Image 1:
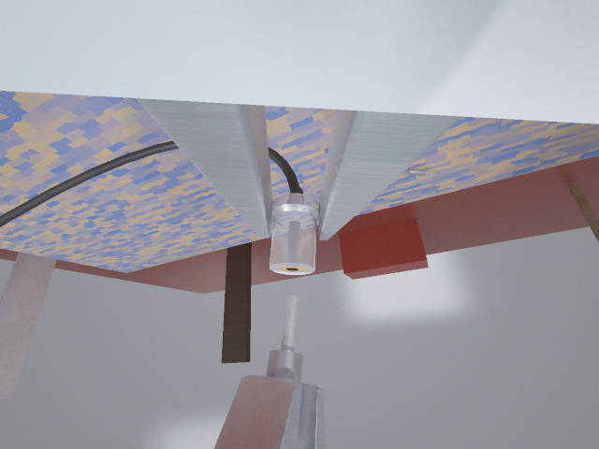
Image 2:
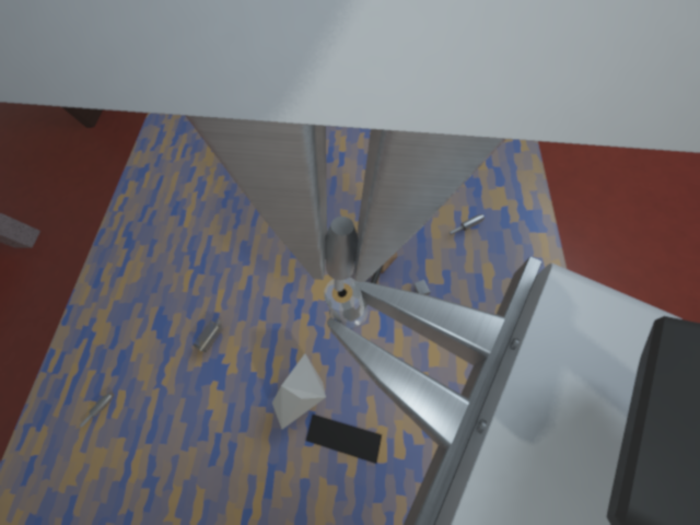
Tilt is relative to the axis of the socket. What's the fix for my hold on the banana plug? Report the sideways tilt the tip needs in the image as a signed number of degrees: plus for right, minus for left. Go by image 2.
9.1°
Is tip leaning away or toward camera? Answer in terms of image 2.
away
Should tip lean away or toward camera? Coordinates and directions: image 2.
toward
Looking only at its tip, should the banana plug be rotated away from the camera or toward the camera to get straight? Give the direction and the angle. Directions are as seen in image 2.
Toward the camera, 4.0°
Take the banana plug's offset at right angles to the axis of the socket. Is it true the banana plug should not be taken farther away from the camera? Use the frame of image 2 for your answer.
No
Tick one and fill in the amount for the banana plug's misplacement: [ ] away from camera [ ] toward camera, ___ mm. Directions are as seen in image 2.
Toward camera, 1 mm
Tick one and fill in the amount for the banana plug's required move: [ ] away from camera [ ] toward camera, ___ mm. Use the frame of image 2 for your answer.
Away from camera, 1 mm
